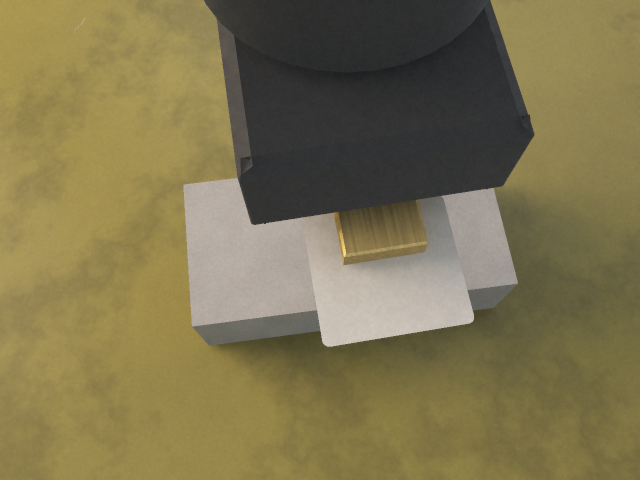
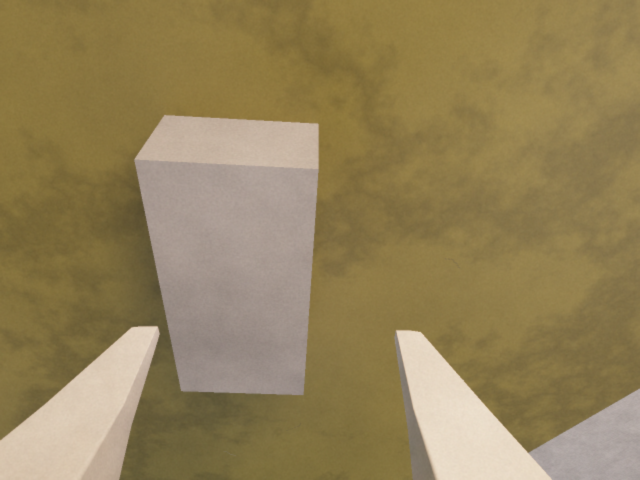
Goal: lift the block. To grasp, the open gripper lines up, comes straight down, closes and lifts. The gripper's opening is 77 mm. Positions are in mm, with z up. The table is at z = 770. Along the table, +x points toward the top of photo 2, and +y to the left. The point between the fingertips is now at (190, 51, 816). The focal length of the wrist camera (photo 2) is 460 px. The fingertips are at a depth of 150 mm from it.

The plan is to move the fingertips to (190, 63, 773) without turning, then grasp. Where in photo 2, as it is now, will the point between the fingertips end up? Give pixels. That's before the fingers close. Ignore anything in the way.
(252, 250)

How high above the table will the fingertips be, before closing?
3 mm

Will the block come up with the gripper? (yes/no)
yes

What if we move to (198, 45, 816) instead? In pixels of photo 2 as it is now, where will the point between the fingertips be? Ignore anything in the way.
(292, 315)

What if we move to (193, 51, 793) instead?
(281, 277)
